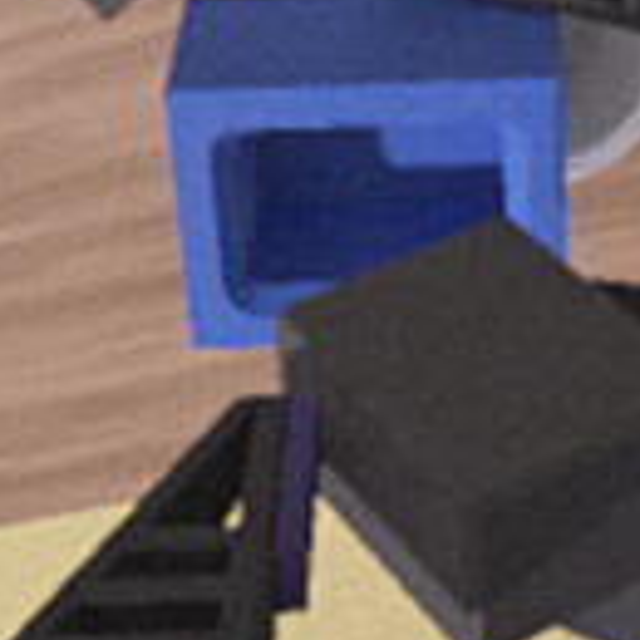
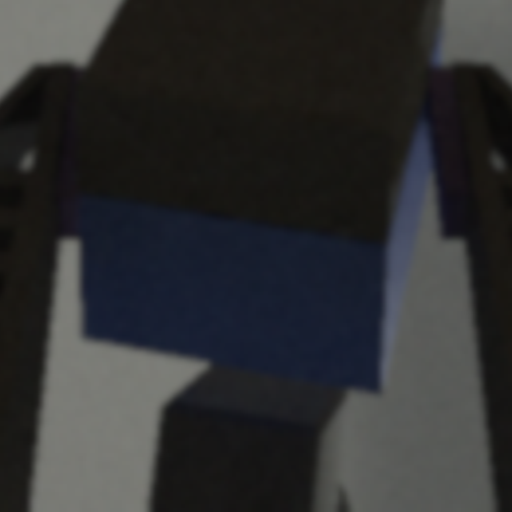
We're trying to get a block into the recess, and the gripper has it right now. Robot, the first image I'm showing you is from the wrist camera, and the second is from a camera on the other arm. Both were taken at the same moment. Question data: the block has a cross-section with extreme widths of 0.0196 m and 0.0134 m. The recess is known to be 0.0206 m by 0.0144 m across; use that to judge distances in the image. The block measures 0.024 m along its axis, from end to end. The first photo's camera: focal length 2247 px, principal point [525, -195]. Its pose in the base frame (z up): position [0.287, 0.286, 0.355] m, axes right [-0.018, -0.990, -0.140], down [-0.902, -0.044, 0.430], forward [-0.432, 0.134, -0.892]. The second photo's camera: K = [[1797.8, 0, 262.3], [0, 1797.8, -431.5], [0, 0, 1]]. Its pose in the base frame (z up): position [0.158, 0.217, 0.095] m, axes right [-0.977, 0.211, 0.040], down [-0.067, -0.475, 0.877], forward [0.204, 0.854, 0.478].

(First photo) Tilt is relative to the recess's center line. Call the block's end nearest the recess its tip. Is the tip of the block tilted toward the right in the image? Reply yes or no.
no
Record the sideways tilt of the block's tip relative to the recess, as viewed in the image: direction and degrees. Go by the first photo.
Left, 33.4°
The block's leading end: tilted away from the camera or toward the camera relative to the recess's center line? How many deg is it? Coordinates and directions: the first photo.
Away, 3.2 deg
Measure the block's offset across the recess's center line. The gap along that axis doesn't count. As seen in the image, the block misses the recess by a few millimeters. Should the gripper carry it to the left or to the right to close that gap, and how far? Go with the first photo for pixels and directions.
To the left, 2.2 mm
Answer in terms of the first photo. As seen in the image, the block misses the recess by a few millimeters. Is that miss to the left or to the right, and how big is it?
To the right, 2.2 mm
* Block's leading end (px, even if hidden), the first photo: [396, 332]
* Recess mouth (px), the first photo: [372, 217]
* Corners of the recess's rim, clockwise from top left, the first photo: [230, 143], [503, 133], [509, 289], [246, 299]
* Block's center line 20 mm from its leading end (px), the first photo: [561, 491]
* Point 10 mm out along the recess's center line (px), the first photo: [367, 297]
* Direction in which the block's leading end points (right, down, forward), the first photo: [-0.57, -0.33, 0.75]
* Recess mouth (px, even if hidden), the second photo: [271, 237]
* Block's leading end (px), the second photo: [260, 391]
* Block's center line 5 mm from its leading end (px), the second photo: [253, 453]
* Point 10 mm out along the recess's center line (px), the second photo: [269, 331]
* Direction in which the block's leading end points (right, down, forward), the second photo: [0.13, -0.96, 0.23]
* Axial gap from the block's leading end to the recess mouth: 14.4 mm
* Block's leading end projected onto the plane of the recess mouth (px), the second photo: [263, 254]
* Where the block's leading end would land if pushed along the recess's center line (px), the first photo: [401, 214]
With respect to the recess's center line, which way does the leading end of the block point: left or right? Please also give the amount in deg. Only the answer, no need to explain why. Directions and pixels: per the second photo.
Right, 6.1 deg
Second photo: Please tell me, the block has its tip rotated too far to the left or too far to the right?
Too far to the right.
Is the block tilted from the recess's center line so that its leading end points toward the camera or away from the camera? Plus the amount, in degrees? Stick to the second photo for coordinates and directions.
Away, 33.0 deg
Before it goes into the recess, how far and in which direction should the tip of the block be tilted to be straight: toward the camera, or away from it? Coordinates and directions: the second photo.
33.0° toward the camera
